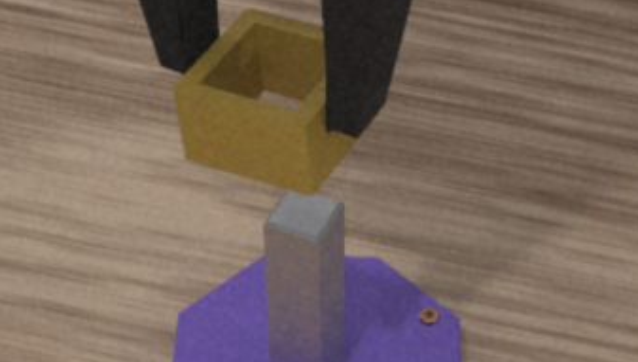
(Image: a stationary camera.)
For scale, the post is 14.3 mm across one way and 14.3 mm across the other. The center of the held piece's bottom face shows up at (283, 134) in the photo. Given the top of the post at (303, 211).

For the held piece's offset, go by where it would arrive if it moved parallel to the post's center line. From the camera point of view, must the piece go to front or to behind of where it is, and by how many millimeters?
To behind, 8 mm
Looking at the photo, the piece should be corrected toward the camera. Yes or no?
No
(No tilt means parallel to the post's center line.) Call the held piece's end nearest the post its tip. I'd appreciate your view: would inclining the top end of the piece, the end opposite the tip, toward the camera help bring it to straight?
Yes
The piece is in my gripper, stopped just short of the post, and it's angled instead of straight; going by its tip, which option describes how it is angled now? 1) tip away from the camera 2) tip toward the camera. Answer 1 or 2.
2
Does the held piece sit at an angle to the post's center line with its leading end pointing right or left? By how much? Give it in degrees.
4° right
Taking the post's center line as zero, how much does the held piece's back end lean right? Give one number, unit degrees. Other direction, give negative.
-4
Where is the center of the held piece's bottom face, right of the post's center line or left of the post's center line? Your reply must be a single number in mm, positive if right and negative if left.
-4
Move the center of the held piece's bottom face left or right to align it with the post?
Right
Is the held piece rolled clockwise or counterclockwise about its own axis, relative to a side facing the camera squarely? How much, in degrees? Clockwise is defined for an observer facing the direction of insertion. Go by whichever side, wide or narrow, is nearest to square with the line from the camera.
34° clockwise
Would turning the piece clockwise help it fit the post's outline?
No.
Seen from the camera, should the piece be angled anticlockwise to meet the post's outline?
Yes
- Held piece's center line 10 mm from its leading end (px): (278, 97)
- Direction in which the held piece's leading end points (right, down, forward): [0.07, 0.71, 0.71]
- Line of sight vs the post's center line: 45°
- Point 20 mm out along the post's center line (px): (302, 148)
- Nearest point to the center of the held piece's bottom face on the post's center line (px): (301, 107)
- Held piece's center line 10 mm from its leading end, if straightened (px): (282, 99)
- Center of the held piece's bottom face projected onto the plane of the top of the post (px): (286, 237)
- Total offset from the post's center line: 9 mm
